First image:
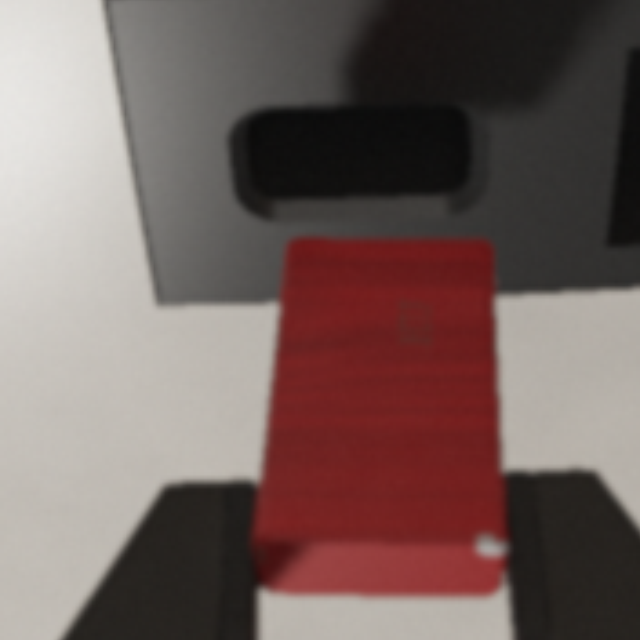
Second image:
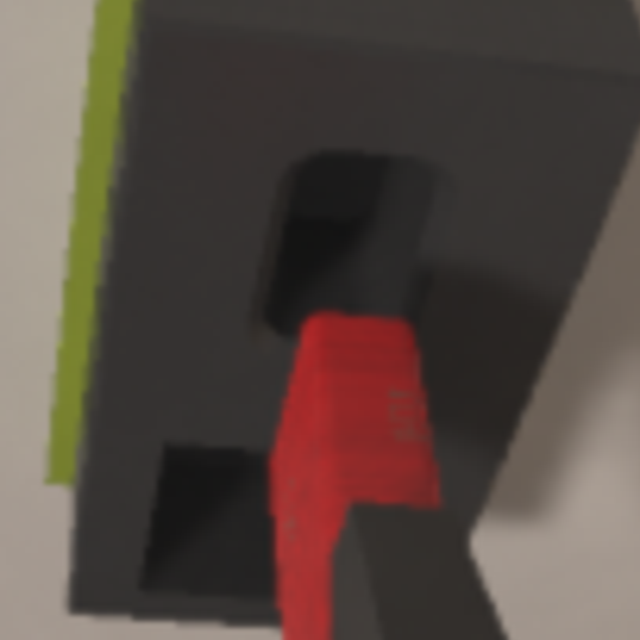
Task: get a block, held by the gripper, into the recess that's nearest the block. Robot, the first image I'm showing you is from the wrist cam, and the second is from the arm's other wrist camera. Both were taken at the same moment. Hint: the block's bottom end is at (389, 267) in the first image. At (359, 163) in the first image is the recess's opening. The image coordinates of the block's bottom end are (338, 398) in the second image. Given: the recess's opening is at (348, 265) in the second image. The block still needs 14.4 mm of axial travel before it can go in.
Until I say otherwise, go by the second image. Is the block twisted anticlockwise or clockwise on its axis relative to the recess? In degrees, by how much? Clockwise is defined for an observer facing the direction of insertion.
0.0 degrees

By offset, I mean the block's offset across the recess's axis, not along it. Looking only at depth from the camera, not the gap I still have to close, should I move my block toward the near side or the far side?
Toward the near side.

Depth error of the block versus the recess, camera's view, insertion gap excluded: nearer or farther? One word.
farther

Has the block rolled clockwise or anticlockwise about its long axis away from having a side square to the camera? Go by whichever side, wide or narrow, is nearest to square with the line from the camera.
Clockwise
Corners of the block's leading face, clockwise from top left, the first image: (289, 237), (489, 237), (486, 296), (294, 295)
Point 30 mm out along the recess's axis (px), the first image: (365, 378)
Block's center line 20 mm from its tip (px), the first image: (384, 425)
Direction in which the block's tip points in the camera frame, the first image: [0.05, -0.60, 0.80]
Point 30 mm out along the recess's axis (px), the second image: (376, 521)
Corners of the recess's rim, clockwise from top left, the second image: (302, 159), (447, 174), (389, 359), (258, 348)
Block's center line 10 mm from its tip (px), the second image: (348, 482)
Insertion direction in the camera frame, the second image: [-0.05, -0.64, 0.76]
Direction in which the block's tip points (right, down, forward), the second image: [-0.06, -0.60, 0.80]
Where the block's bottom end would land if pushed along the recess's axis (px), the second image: (328, 285)
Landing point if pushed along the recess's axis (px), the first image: (385, 173)

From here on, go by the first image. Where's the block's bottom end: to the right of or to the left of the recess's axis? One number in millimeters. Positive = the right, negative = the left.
2.7

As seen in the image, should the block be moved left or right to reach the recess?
Left
